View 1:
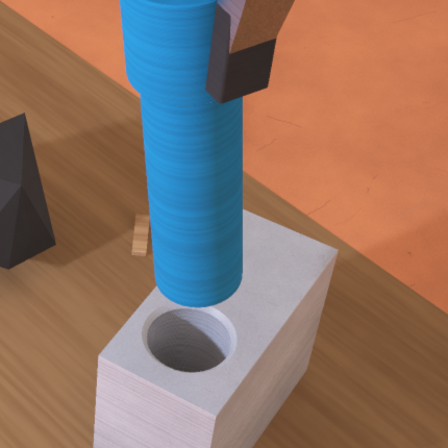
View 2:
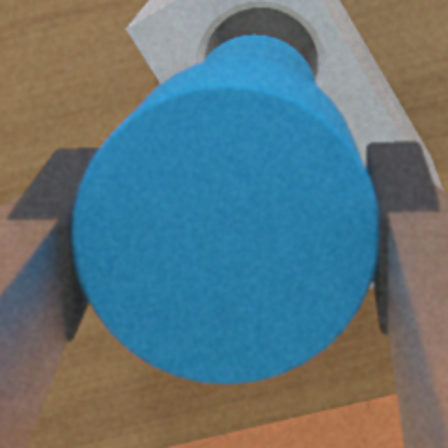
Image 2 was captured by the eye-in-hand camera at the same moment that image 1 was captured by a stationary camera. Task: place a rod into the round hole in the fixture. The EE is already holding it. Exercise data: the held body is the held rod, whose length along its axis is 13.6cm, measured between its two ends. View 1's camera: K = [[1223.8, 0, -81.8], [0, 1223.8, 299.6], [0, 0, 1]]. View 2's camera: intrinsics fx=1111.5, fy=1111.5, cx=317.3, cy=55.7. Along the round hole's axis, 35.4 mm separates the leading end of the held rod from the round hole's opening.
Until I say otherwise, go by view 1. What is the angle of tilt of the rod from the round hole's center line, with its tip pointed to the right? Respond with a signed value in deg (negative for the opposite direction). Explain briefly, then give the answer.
Tip at [198, 274]
50 mm back along its center line: [194, 177]
If it were straight, that would be at [212, 172]
The difference has a component of 17.5 px to the left
At about 3.08 px/mm, that's 17.5 / 3.08 = 5.7 mm
Its back end leans asin(5.7 / 50) = 7° that way, so its tip points to the right
Answer: 7
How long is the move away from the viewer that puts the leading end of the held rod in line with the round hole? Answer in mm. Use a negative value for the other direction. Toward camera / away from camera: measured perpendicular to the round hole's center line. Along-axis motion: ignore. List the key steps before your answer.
View 1: tip at [198, 274], round hole at [189, 336]
View 2: tip at [254, 97], round hole at [260, 65]
Let g be the gap along the axis, d the offset away from view 1's camera, and s the offset to the right in view 1
s ≈ 0.1 mm
In view 1 it looks 22.7 mm out along the axis: 0.64 g + 0.77 d = 22.7
In view 2 it looks -0.1 mm across the axis (right is positive): 0.89 d - 0.45 s = -0.1
Solving: g = 35.5 mm, d = -0.1 mm
Answer: 0.1
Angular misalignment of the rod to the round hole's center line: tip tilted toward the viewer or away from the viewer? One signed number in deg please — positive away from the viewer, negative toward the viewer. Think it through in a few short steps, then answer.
If it were straight, the rod would be seen about 43° from end-on
It's seen about 40° from end-on
Its back end leans 43 - 40 = 3° toward the viewer, so its tip points away from the viewer
Answer: 3
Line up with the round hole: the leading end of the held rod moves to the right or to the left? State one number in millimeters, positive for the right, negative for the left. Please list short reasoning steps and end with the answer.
Tip at [198, 274], round hole at [189, 336]
Gap along the axis ≈ 35.4 mm
Pushed straight in, it lands at [189, 336]
Its miss has a component of 0.3 px to the right
Scale that way ≈ 2.67 px/mm
Offset = 0.3 / 2.67 = 0.1 mm
Answer: -0.1
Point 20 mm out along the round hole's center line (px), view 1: [194, 301]
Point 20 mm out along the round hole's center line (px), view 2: [258, 82]
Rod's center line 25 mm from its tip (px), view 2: [252, 112]
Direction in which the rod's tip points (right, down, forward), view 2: [-0.03, -0.09, 1.00]
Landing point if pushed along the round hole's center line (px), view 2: [260, 65]
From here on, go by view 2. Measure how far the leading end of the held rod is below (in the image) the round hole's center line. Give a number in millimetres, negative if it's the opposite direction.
0.1
